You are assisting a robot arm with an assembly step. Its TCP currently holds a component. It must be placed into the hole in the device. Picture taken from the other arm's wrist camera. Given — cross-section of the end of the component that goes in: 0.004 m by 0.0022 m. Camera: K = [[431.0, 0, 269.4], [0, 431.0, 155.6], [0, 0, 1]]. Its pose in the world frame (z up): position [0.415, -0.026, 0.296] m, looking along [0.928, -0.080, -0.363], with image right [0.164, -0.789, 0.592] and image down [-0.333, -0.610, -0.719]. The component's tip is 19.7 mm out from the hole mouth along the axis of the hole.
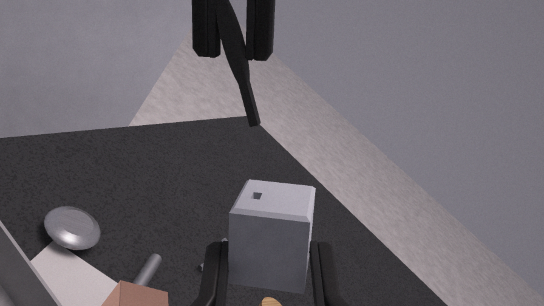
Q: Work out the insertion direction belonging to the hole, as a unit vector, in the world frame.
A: [0.00, -0.56, -0.83]
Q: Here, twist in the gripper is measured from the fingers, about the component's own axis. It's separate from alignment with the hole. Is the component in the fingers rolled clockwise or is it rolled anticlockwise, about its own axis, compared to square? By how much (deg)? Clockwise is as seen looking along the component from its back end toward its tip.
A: Unclear from this view: probably between 24° clockwise and 7° anticlockwise. I'd look again from closer, or from another side.
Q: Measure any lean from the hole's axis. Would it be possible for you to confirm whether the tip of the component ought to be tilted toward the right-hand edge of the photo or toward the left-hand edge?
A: It ought to be tilted toward the left-hand edge.
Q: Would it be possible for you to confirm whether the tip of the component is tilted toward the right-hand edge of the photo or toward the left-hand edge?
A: It is tilted toward the right-hand edge.
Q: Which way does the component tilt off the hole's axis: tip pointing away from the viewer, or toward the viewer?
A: Toward
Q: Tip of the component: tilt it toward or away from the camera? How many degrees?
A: Away, 10°
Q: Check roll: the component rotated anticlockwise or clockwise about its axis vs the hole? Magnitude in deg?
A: Unclear from this view: probably between 11° clockwise and 21° anticlockwise. I'd look again from closer, or from another side.
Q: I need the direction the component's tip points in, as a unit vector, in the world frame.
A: [-0.12, -0.79, -0.60]
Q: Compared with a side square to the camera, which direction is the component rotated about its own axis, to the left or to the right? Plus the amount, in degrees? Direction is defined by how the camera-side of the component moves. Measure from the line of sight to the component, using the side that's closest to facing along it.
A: Unclear from this view: somewhere between 37° left and 6° left. A closer look or another angle would help.
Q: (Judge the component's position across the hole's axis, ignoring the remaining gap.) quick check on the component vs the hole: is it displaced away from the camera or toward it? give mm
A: away from the camera, 1.2 mm
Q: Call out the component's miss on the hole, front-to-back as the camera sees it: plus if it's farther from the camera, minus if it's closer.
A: +1.2 mm
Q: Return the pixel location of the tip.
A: (255, 125)
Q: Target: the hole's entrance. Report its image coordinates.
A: (256, 195)
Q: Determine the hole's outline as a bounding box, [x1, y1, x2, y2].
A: [250, 192, 262, 199]
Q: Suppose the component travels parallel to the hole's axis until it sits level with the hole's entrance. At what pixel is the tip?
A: (253, 193)
